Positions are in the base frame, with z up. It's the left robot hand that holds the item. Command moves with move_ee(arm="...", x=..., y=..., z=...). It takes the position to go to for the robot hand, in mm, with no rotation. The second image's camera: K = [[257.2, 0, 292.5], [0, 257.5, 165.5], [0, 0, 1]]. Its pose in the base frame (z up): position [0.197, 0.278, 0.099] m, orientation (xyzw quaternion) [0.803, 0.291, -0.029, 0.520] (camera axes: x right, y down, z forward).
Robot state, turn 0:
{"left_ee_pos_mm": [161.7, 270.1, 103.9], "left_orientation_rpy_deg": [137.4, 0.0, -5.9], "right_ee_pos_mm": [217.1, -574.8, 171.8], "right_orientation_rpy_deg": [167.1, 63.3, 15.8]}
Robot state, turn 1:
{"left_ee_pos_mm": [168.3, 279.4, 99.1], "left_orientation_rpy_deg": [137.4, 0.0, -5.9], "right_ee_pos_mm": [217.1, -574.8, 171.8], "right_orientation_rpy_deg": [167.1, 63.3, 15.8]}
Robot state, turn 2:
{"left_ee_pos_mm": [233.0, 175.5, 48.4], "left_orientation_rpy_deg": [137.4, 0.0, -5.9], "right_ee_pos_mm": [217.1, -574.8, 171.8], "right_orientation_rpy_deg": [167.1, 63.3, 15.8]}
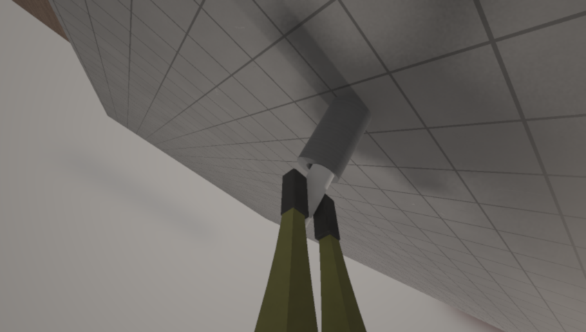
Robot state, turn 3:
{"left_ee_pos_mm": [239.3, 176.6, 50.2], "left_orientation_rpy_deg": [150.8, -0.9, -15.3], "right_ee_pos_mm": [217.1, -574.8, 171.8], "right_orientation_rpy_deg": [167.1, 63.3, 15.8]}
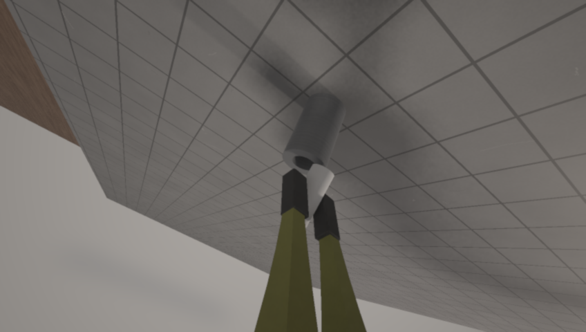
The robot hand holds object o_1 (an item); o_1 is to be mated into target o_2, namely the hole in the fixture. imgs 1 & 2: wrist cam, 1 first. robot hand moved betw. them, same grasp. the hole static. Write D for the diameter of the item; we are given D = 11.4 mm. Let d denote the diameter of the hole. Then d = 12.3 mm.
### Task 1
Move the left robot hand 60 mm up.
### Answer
move_ee(arm="left", x=239.3, y=176.6, z=110.2)
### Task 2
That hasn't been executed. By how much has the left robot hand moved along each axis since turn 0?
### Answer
[77.6, -93.5, -53.7]
